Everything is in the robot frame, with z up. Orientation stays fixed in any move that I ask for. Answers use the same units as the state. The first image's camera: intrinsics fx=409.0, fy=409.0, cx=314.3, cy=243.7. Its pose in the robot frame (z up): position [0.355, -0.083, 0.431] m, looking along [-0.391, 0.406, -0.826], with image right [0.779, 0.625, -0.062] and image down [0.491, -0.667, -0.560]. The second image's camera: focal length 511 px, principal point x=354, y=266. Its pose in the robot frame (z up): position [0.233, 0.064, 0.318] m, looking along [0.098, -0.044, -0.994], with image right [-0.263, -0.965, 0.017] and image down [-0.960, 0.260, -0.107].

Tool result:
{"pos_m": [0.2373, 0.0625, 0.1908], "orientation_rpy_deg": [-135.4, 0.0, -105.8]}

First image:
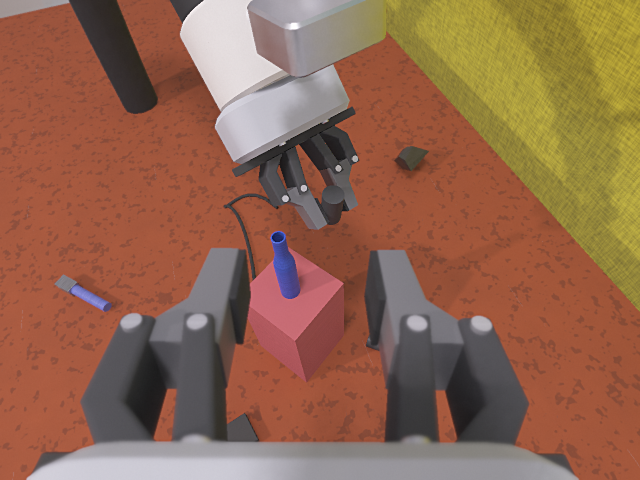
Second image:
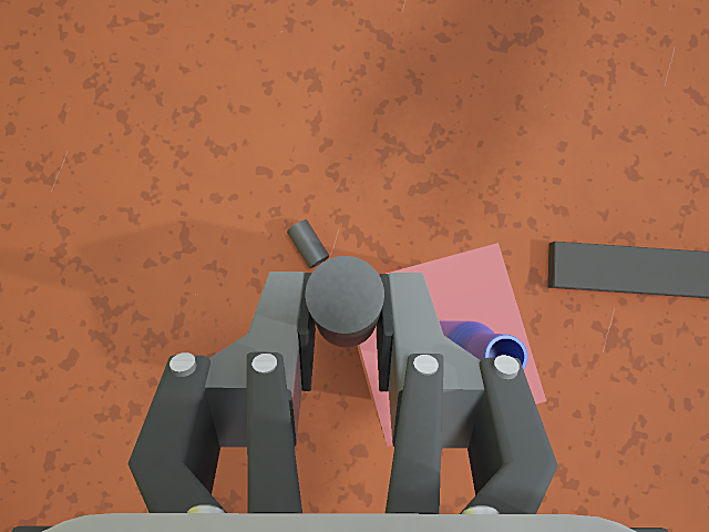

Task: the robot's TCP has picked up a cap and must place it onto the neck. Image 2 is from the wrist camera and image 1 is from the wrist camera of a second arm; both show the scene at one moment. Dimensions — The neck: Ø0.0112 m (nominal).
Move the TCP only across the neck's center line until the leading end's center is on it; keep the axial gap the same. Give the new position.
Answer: [0.2167, 0.0257, 0.1908]
